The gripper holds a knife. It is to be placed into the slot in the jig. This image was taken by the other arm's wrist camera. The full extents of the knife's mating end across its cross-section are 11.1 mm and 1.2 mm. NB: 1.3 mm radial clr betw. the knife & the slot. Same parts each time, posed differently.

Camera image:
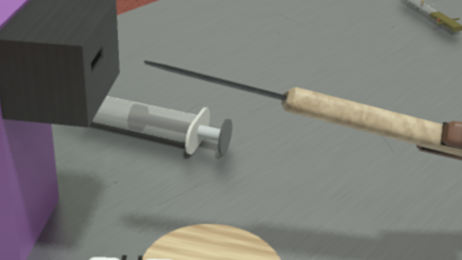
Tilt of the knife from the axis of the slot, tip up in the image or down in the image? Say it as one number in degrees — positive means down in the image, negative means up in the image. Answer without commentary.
-9.6
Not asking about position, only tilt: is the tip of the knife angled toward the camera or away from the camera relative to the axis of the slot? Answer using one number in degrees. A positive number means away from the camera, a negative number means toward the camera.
-7.7
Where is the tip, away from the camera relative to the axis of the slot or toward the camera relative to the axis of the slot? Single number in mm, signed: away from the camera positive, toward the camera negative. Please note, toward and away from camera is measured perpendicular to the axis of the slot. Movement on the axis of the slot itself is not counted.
3.0

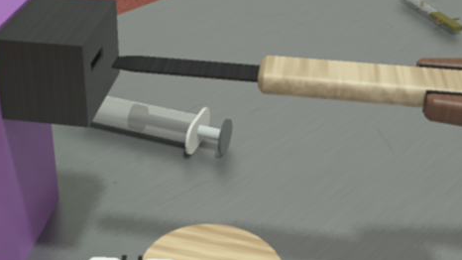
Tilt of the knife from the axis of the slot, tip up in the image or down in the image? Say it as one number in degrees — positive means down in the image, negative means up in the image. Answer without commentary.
0.0
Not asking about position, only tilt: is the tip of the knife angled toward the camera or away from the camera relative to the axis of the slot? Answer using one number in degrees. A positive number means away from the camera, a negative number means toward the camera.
0.0
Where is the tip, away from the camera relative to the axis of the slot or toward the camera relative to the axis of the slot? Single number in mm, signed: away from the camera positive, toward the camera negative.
0.0

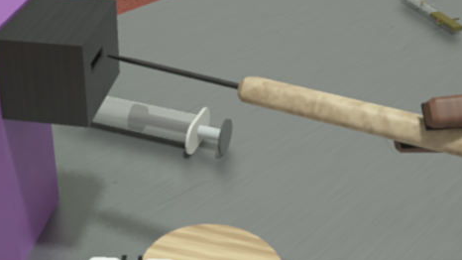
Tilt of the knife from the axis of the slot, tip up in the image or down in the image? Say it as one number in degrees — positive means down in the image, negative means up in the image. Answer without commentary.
-7.8
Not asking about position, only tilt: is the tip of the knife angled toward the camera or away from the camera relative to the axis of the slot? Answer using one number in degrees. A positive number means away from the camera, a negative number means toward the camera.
14.6
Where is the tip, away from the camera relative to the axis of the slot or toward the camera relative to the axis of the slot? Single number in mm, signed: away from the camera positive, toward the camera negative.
3.9

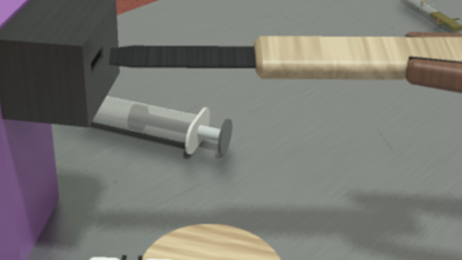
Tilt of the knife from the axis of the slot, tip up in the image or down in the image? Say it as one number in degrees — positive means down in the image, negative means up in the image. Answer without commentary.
4.3
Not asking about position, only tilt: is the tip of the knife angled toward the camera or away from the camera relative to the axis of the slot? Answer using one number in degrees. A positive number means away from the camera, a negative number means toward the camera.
-8.8
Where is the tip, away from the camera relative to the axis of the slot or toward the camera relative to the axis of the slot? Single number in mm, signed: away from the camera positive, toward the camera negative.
-1.0

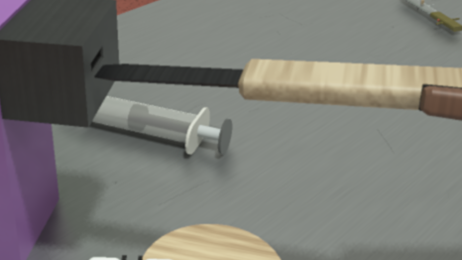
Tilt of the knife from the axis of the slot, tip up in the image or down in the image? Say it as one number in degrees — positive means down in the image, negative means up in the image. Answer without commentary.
1.8
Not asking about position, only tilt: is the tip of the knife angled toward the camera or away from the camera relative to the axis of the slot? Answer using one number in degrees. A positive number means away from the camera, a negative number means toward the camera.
6.7
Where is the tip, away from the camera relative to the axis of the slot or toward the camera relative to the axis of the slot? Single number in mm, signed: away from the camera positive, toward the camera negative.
-3.5
